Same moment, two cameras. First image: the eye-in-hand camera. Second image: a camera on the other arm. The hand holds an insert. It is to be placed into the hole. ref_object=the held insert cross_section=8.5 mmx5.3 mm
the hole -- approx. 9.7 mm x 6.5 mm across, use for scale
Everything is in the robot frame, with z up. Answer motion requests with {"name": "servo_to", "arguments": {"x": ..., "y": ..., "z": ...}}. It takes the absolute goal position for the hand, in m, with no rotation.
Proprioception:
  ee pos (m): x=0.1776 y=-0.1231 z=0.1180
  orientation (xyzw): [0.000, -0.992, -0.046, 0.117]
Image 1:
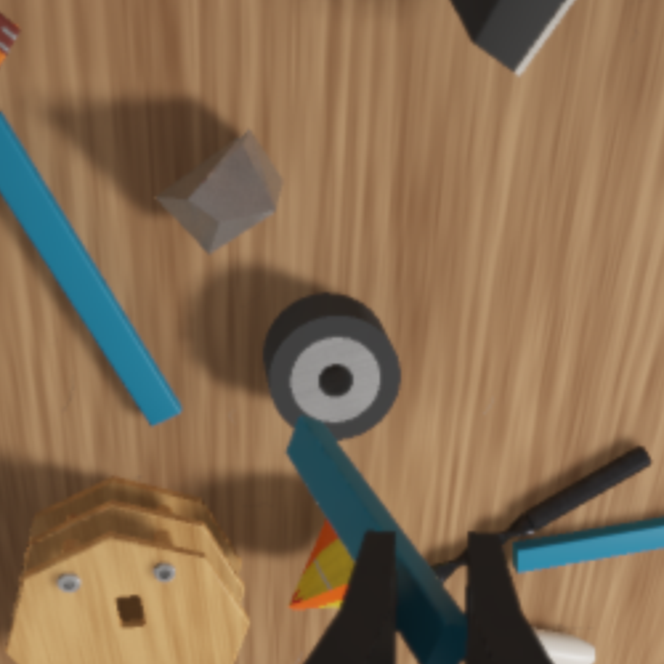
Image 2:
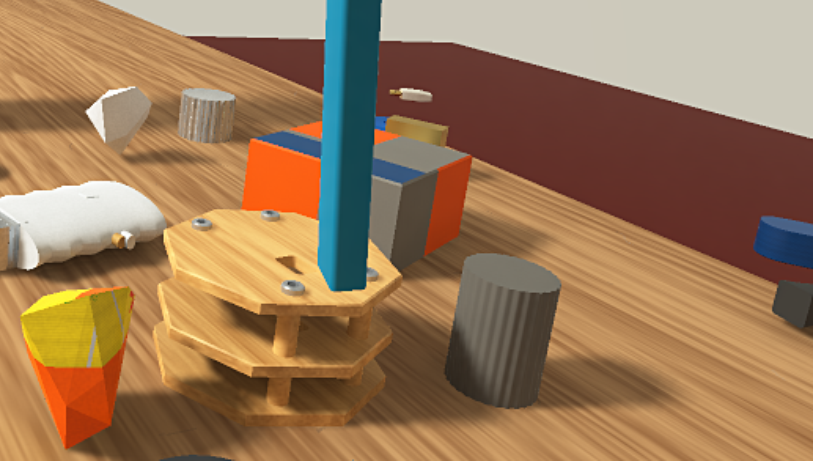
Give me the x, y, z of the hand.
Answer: x=0.1776 y=-0.1231 z=0.1180
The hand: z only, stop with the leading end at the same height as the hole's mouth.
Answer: {"name": "servo_to", "arguments": {"x": 0.1776, "y": -0.1231, "z": 0.0884}}
